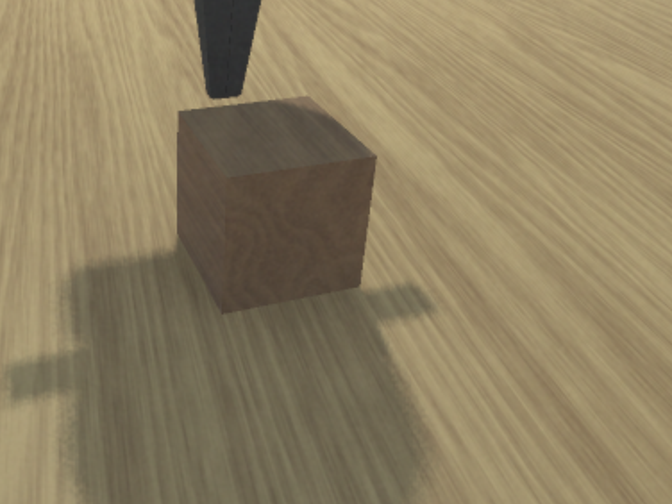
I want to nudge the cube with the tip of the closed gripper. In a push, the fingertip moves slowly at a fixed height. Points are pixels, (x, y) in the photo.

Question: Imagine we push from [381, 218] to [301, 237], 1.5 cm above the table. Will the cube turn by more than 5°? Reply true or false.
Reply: true
